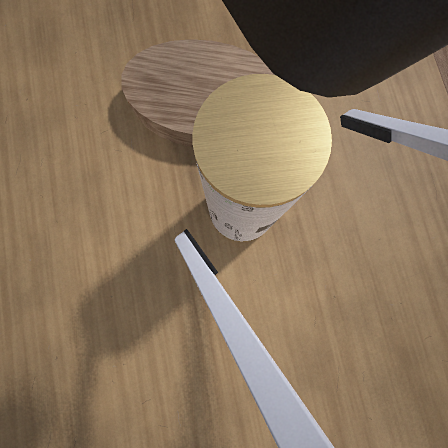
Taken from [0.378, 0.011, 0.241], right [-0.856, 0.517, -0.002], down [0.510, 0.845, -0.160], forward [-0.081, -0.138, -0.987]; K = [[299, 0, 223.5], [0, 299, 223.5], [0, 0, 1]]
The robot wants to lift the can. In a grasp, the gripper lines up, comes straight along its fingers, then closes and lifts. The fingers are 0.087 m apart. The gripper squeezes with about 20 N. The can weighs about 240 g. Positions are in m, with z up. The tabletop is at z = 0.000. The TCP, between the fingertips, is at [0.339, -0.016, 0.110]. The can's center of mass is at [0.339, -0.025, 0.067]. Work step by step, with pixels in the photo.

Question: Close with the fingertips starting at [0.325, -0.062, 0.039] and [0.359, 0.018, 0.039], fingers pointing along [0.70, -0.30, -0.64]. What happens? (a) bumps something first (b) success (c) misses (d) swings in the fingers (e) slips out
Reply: Open fingertips: [234, 144] and [253, 266]
Their height above the table: 0.039 m
Way in: clear.
The fingers overlap it by 0.039 m from their tips.
Width at the pads: 0.052 m
Once gripped, the pads press on it head-on.
Weight: about 240 g
Center of mass: [248, 186]
The pads can hold that.
Answer: b
